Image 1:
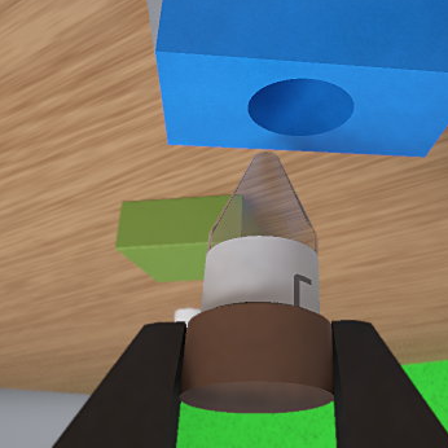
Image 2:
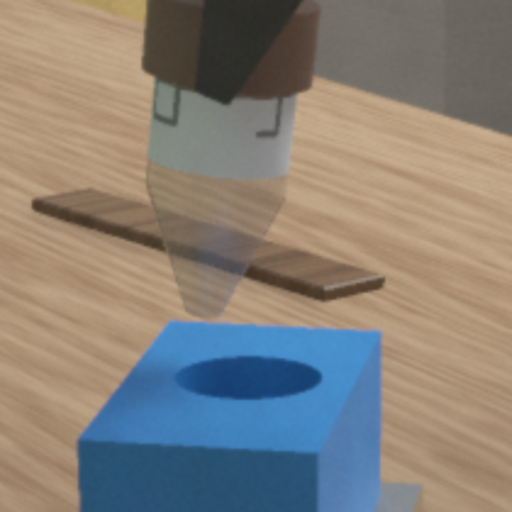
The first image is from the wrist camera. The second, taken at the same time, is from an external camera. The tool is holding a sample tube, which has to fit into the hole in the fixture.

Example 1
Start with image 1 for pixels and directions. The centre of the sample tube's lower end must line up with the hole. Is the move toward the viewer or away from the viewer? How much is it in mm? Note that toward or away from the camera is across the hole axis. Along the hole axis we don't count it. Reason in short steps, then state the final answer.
Image 1: tip at (266, 158), hole at (301, 109)
Image 2: tip at (203, 313), hole at (248, 377)
Let g be the gap along the axis, d the offset away from image 1's camera, and s the offset to the right in image 1
s ≈ -7.8 mm
In image 1 it looks 10.9 mm out along the axis: 0.84 g + 0.54 d + 0.02 s = 10.9
In image 2 it looks -7.2 mm across the axis (right is positive): -1.0 d - 0.08 s = -7.2
Solving: g = 8.1 mm, d = 7.8 mm
Answer: 7.8 mm toward

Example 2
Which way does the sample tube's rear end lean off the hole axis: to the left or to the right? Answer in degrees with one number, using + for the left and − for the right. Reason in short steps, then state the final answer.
Tip at (266, 158)
50 mm back along its center line: (257, 398)
If it were straight, that would be at (263, 402)
The difference has a component of 4.9 px to the left
At about 5.65 px/mm, that's 4.9 / 5.65 = 0.9 mm
Its rear end leans asin(0.9 / 50) = 1° that way, so its tip points to the right
Answer: 1

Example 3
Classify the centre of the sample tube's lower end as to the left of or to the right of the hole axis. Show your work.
Tip at (266, 158), hole at (301, 109)
Gap along the axis ≈ 8.2 mm
Pushed straight in, it lands at (266, 127)
Its miss has a component of 34.2 px to the left
Scale that way ≈ 4.4 px/mm
Offset = 34.2 / 4.4 = 7.8 mm
Answer: left

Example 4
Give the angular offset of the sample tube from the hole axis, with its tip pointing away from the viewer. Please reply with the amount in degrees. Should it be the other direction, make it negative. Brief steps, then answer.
If it were straight, the sample tube would be seen about 63° from end-on
It's seen about 56° from end-on
Its rear end leans 63 - 56 = 7° toward the viewer, so its tip points away from the viewer
Answer: 7

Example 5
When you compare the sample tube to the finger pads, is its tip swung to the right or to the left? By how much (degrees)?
1 degree right
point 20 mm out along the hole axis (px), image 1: (302, 192)
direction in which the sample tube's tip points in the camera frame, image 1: [-0.01, -0.81, 0.59]
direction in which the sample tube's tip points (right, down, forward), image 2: [-0.12, 0.91, 0.39]
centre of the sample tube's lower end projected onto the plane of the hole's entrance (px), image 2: (204, 362)

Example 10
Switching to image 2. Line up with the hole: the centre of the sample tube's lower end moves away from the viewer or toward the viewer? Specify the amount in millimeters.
8.4 mm toward

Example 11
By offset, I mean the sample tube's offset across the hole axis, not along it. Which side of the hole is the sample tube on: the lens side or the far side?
the far side
